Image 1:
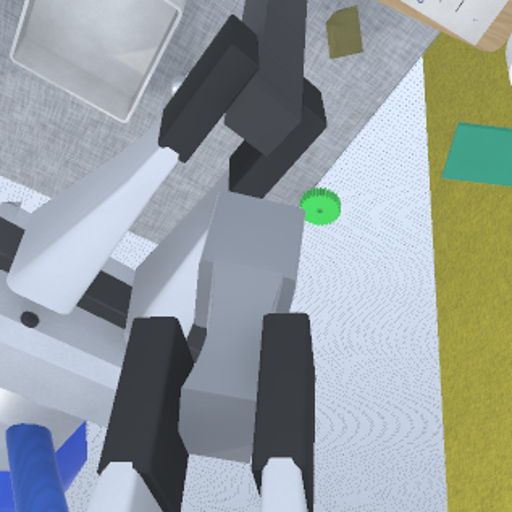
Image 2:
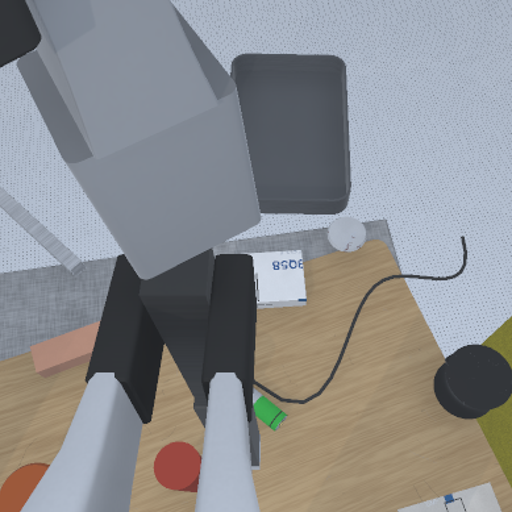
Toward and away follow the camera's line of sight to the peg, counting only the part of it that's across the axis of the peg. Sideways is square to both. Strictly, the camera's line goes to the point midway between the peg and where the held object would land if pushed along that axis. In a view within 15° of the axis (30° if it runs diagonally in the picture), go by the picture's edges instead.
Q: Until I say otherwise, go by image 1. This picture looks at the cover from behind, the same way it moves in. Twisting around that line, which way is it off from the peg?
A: Counterclockwise.
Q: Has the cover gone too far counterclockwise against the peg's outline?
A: Yes
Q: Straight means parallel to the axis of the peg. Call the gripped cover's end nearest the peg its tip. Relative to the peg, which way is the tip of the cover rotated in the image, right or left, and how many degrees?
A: Right, 3.5 degrees
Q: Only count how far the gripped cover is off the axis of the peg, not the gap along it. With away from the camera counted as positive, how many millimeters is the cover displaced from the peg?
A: 9.4 mm
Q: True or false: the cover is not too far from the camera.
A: False
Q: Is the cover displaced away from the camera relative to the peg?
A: Yes
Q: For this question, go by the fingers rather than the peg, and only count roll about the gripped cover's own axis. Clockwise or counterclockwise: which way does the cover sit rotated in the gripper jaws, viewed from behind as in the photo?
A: Clockwise
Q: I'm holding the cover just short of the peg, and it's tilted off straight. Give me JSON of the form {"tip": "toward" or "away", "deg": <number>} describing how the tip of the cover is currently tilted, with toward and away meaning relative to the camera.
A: {"tip": "away", "deg": 1.7}
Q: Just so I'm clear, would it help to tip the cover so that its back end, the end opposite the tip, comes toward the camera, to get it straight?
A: No
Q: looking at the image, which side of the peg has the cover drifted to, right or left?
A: right
